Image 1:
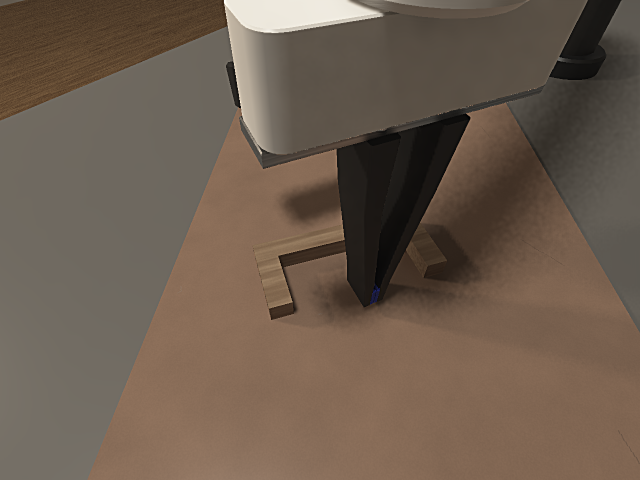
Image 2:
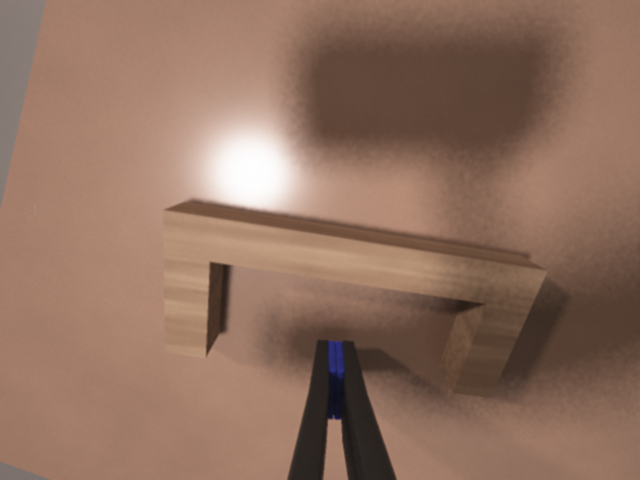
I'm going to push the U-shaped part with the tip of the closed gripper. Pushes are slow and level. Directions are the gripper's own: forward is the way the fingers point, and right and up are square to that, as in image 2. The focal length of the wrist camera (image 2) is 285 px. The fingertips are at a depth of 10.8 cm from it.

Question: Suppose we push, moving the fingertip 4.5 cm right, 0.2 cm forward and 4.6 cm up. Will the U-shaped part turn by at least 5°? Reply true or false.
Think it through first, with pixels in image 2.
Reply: The push goes from [334, 364] to [478, 253].
In image 2, it goes mostly right.
The center of mass is at [347, 281].
The push's line passes below the center of mass.
Pushing right, below the center of mass, turns it counterclockwise.
Answer: true
